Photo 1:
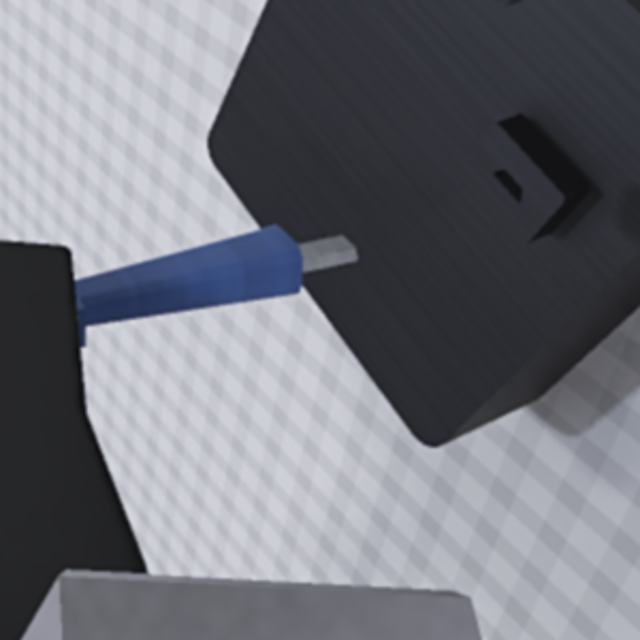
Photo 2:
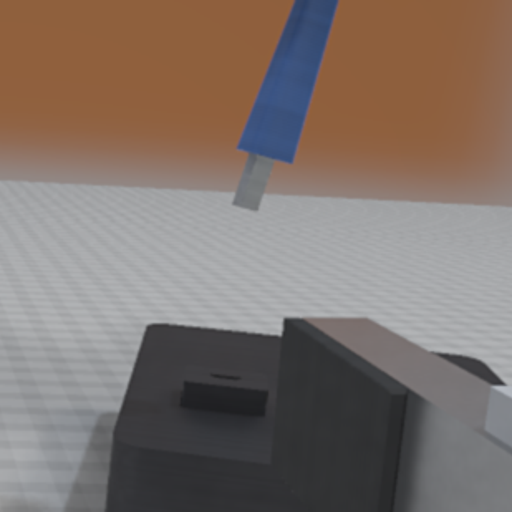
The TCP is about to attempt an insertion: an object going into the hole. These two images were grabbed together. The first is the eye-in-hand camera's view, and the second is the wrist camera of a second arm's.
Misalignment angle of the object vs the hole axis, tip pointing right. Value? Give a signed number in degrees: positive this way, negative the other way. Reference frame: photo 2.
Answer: -10.8
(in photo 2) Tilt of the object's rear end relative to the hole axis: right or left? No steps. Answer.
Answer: right
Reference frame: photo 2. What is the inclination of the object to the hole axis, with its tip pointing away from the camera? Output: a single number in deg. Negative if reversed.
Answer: -4.9
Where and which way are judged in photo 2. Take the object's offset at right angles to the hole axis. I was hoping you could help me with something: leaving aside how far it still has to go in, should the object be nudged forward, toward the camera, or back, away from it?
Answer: back
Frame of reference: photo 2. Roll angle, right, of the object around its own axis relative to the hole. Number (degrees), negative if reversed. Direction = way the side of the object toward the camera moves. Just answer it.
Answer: +27.4
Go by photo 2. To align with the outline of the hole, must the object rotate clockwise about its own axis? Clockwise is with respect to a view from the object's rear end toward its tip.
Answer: yes
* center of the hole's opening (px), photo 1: [509, 183]
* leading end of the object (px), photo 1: [348, 246]
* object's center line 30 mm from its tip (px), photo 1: [125, 293]
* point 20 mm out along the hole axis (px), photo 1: [396, 227]
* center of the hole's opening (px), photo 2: [225, 377]
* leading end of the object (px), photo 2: [246, 208]
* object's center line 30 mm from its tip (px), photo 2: [310, 19]
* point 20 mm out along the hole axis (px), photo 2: [241, 262]
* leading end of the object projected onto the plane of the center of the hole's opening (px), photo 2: [222, 378]
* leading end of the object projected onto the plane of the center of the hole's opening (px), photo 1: [516, 181]
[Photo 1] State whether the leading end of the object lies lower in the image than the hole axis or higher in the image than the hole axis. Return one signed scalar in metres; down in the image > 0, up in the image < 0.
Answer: 0.0000
